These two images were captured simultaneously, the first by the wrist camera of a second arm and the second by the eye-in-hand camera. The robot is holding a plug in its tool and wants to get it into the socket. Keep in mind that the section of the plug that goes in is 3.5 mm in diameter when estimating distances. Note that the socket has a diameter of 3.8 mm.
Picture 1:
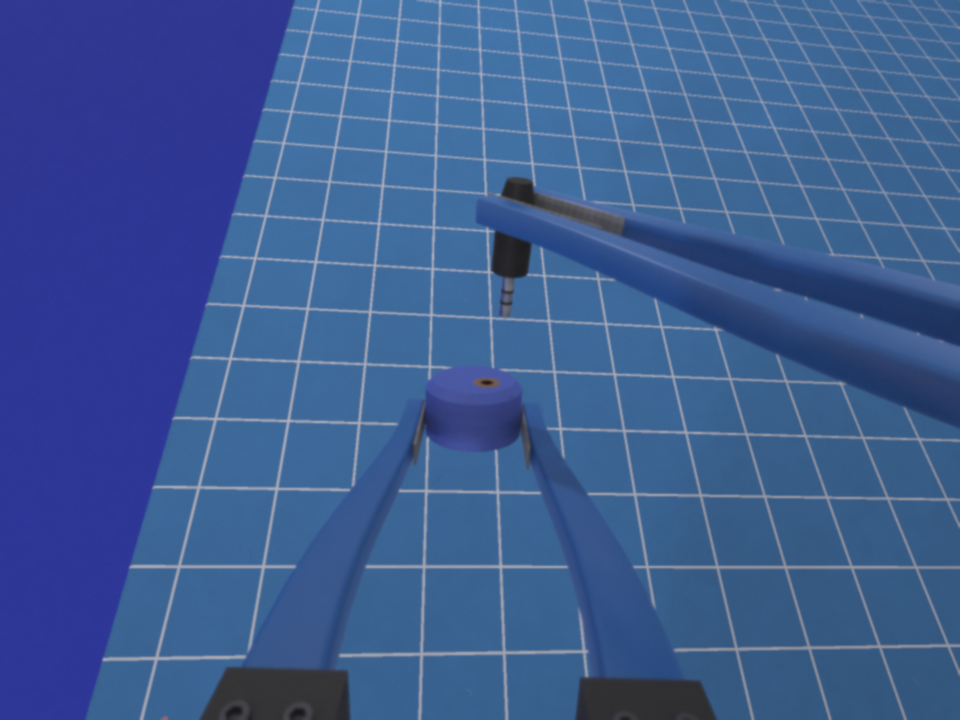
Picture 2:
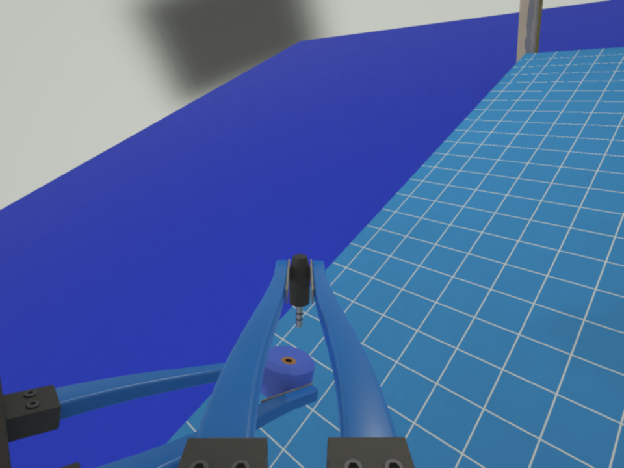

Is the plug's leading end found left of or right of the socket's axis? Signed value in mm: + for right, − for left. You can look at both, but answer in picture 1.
4.3
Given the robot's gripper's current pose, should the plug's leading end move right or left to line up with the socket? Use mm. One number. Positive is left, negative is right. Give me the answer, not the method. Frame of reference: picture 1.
4.3
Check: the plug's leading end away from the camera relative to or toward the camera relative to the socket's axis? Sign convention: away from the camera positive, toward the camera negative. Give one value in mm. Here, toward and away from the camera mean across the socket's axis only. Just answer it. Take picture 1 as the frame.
-0.7
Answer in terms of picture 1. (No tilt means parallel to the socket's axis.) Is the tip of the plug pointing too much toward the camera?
No
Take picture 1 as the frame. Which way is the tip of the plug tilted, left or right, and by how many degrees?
Left, 3 degrees
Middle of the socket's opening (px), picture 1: [486, 382]
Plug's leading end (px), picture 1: [504, 316]
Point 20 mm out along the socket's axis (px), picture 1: [489, 318]
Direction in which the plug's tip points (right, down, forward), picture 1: [-0.08, 0.85, 0.52]
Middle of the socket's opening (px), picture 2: [288, 360]
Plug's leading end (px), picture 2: [299, 326]
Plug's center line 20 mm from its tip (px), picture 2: [299, 291]
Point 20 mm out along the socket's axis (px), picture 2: [294, 324]
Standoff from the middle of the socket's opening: 21.0 mm
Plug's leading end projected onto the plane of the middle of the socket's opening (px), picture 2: [292, 364]
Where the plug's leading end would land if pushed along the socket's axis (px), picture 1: [501, 384]
